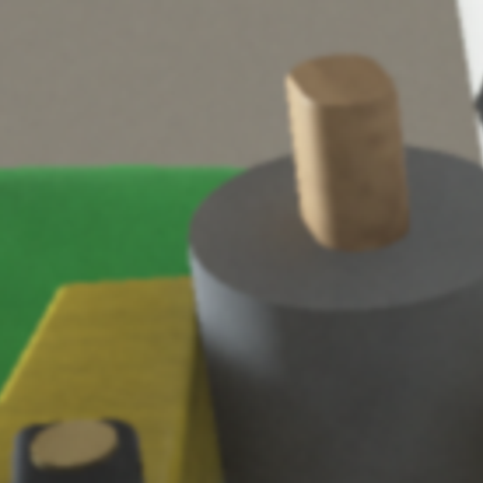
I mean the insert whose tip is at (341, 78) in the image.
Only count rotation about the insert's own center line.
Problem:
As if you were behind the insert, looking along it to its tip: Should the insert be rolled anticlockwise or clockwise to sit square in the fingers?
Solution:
anticlockwise

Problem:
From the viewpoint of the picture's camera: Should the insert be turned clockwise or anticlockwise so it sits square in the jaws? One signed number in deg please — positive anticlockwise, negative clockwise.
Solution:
-15.7

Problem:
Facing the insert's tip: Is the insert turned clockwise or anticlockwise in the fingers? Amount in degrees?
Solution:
15.7° anticlockwise
